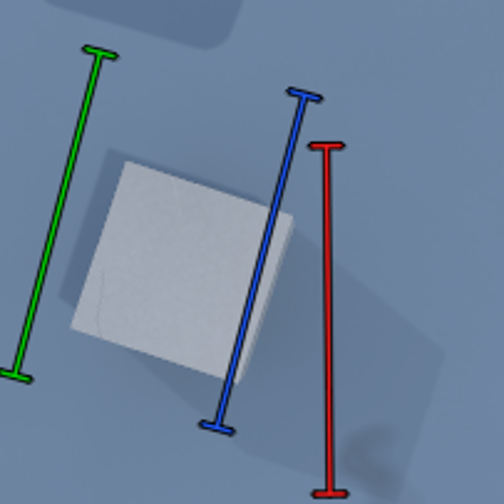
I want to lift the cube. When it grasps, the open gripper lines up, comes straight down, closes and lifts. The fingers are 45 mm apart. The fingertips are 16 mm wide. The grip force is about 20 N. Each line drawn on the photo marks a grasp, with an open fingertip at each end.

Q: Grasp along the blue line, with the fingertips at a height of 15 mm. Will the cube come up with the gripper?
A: Yes
